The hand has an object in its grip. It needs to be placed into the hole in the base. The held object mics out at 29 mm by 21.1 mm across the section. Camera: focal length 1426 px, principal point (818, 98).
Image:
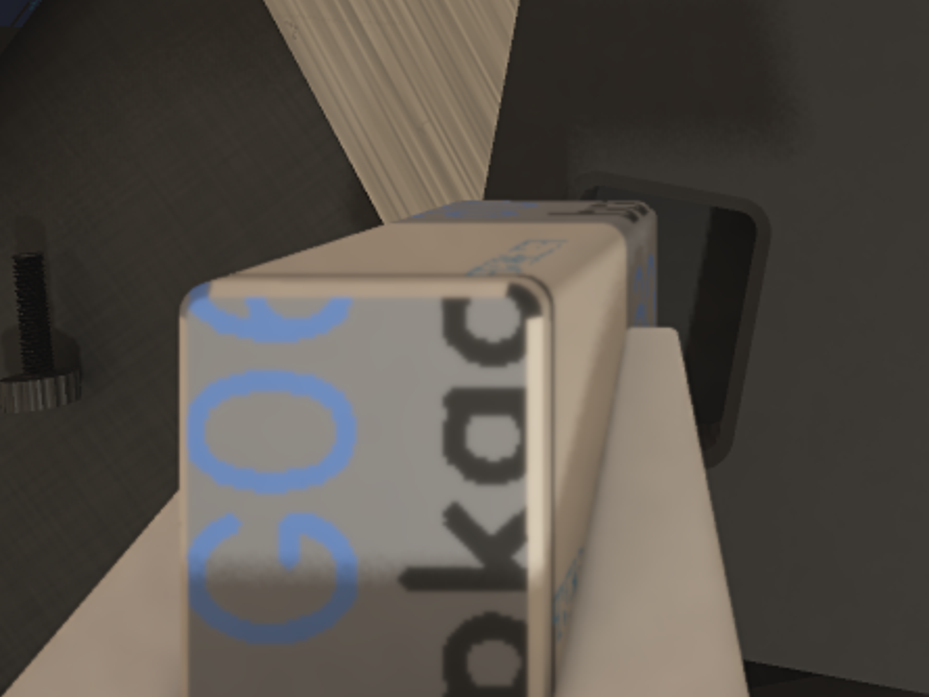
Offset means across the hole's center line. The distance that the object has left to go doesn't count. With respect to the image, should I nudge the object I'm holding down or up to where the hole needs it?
down
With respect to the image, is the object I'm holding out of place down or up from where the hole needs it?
up
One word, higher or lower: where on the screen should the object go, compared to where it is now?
lower
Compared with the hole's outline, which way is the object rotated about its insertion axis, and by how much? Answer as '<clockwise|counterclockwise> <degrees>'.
counterclockwise 11
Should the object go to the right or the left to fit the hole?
It should go to the right.
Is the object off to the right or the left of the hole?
It's off to the left.
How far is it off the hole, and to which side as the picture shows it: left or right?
5.5 mm to the left
